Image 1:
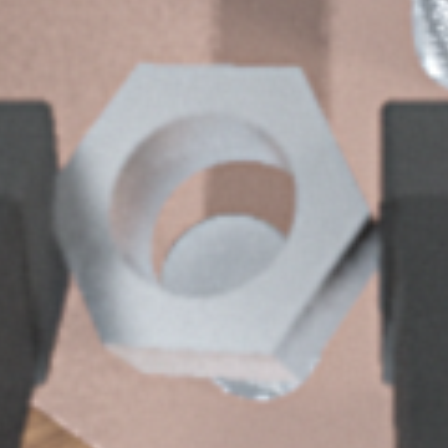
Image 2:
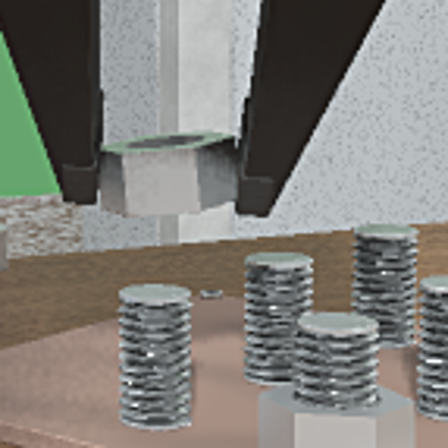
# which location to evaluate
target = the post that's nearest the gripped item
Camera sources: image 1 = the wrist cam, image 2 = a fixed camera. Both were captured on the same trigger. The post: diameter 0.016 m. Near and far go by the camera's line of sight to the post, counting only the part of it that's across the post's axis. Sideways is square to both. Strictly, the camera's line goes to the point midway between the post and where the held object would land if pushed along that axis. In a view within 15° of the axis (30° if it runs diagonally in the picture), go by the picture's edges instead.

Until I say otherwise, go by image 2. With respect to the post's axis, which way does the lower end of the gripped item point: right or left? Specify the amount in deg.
Right, 5.4 degrees
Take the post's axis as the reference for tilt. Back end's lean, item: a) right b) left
b
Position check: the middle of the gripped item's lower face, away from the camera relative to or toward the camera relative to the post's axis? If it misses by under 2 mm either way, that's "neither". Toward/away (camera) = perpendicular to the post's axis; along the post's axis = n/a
neither
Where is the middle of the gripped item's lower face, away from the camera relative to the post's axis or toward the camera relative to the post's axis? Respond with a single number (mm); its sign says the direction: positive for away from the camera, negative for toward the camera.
-1
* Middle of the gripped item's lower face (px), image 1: (236, 244)
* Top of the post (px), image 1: (229, 281)
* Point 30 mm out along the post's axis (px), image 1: (184, 198)
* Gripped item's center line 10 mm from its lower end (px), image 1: (212, 215)
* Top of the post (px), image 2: (154, 291)
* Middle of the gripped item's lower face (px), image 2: (170, 204)
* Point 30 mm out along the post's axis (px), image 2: (154, 154)
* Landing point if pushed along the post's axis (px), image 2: (170, 292)
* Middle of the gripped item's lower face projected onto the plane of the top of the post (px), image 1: (260, 292)
